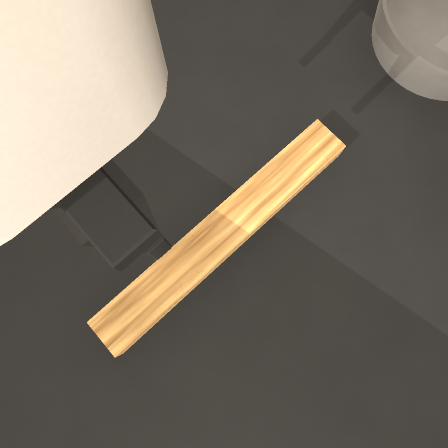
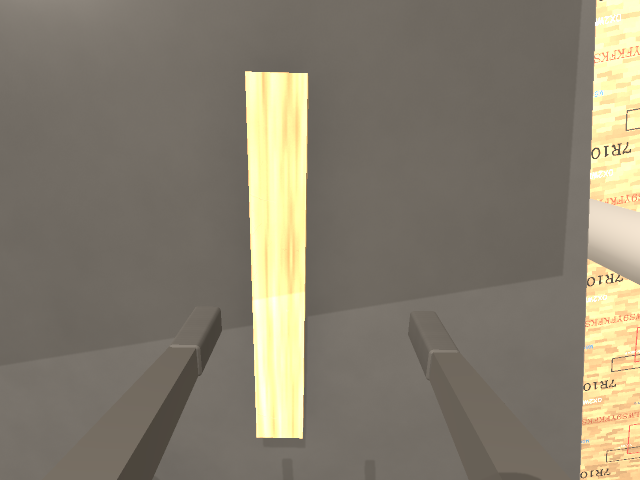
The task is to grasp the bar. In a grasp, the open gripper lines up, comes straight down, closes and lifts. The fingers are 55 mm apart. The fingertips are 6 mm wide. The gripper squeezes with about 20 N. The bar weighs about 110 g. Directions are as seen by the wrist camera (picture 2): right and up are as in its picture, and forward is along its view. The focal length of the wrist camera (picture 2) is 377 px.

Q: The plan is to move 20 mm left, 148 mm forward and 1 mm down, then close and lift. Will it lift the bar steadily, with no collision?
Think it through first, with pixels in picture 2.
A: Open fingertips: (249, 276) and (329, 277)
Their height above the table: 8 mm
Way in: clear.
The fingers overlap it by 14 mm from their tips.
Width at the pads: 33 mm
Once gripped, the pads press on it head-on.
Weight: about 110 g
Center of mass: (279, 276), 2 mm horizontally from the middle of where it's gripped
The pads can hold that.
Answer: Yes

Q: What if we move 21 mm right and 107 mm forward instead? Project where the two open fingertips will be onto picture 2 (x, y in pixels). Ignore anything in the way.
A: (306, 280) and (401, 282)

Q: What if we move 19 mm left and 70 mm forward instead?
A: (219, 288) and (334, 291)

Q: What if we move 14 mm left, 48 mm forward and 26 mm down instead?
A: (217, 357) and (348, 360)

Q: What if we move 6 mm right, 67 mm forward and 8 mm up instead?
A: (272, 273) and (389, 275)
